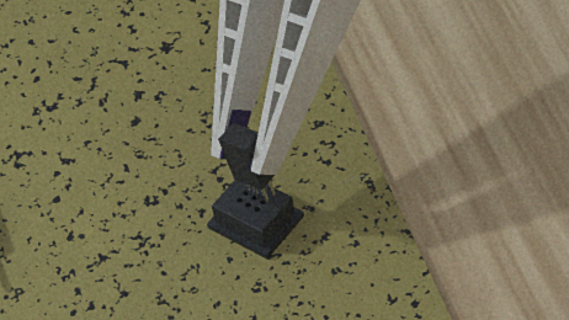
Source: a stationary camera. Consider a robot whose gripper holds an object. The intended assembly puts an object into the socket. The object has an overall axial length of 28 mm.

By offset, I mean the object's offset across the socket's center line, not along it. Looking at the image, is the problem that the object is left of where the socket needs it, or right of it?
It's right of it.
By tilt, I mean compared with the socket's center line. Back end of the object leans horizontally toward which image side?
Left
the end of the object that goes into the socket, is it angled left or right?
right
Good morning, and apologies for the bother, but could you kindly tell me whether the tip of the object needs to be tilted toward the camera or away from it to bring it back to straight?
Away
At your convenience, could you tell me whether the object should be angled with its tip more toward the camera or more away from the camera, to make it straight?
Away
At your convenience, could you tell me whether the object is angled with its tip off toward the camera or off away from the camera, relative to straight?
Toward
